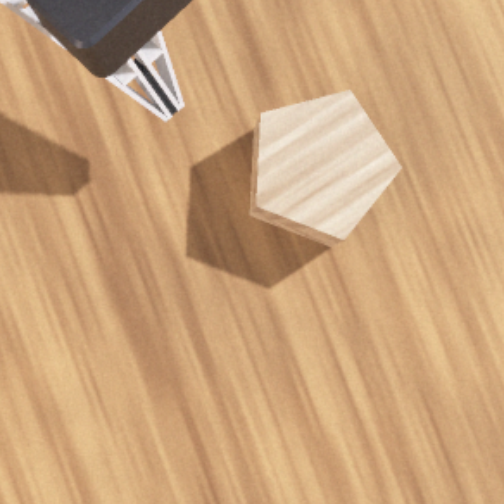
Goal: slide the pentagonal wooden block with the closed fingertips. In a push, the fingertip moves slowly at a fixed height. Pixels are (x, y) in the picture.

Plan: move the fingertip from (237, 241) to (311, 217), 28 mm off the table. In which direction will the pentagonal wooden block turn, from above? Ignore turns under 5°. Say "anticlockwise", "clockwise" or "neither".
anticlockwise
